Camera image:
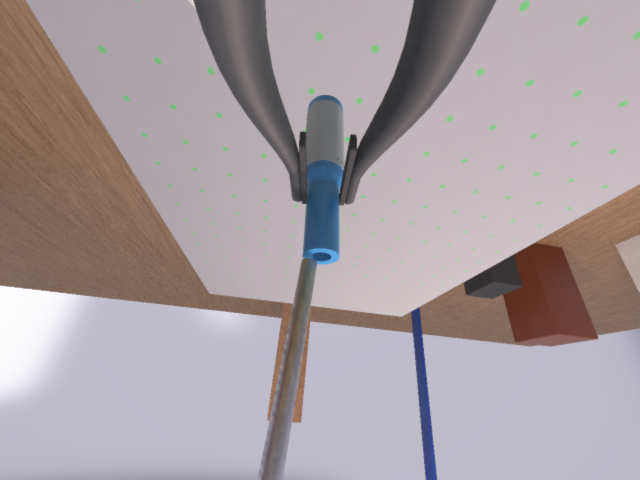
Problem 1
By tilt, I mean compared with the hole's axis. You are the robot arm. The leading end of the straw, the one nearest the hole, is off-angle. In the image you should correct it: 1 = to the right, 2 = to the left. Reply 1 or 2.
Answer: 2
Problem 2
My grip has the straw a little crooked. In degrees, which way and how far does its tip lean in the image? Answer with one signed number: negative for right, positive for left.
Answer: -6°
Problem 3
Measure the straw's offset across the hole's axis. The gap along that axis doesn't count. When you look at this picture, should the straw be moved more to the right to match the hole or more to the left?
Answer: right
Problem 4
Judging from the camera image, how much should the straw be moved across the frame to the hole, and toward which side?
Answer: 4 mm toward the right
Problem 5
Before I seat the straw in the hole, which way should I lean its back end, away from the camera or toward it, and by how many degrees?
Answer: Away from the camera, by 7 degrees.
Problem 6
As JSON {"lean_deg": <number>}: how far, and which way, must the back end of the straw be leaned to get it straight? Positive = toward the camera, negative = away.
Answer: {"lean_deg": -7}
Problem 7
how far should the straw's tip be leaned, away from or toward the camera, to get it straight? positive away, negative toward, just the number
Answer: -7°
